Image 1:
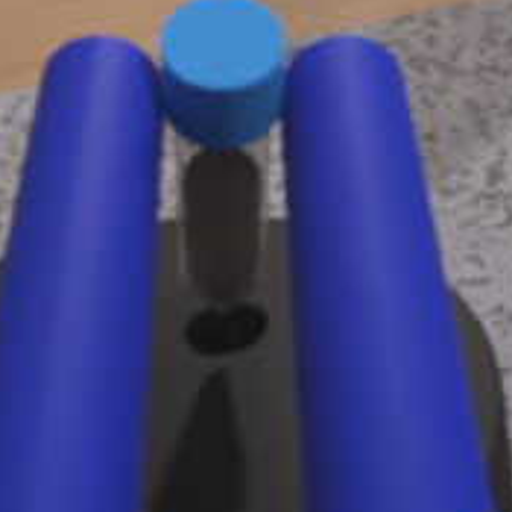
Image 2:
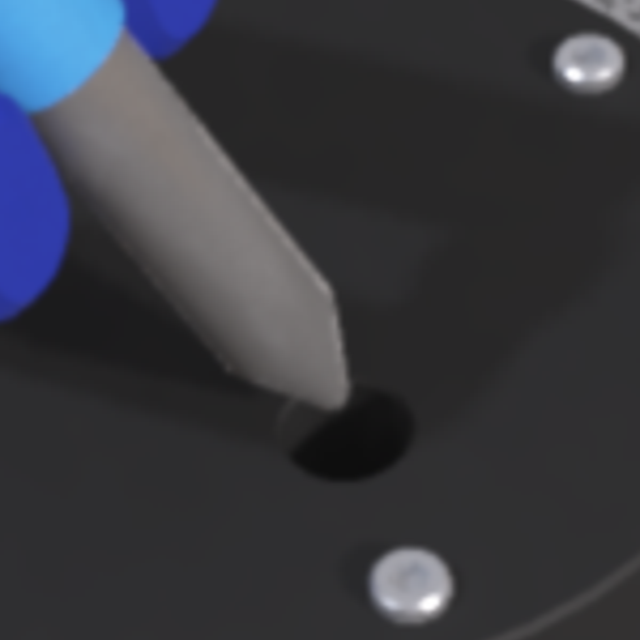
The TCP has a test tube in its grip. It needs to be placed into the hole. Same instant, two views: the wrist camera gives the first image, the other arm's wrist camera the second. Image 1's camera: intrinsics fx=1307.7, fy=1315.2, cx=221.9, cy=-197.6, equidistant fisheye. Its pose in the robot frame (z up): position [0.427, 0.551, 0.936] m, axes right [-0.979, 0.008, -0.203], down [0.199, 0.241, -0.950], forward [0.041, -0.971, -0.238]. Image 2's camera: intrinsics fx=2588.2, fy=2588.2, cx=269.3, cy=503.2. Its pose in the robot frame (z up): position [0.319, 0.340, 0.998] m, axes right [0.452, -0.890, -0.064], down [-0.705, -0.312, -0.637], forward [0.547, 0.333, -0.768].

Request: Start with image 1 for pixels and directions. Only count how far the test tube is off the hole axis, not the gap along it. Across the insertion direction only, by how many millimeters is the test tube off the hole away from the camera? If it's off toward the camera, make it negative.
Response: -1 mm

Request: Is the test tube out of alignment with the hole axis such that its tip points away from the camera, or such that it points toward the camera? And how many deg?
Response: Away, 26°

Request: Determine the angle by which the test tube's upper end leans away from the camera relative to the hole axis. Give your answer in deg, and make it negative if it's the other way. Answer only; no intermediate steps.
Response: -26

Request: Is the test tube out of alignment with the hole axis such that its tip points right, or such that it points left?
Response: Left

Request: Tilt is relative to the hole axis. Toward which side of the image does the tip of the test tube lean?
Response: Left
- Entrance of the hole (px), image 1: (225, 327)
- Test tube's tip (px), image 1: (222, 304)
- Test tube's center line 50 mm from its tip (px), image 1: (222, 55)
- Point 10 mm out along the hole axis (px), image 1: (209, 267)
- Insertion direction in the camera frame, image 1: [0.20, 0.95, 0.24]
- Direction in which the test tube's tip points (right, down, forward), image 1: [0.00, 0.79, 0.62]
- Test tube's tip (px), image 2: (334, 397)
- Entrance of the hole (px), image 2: (345, 429)
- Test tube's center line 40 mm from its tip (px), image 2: (69, 73)
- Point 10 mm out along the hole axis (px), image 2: (340, 348)
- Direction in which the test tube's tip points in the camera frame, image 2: [0.50, 0.57, 0.65]
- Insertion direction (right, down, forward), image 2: [0.06, 0.64, 0.77]
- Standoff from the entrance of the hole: 4 mm
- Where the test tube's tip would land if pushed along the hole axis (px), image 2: (336, 430)
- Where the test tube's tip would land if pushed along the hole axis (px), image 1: (228, 329)
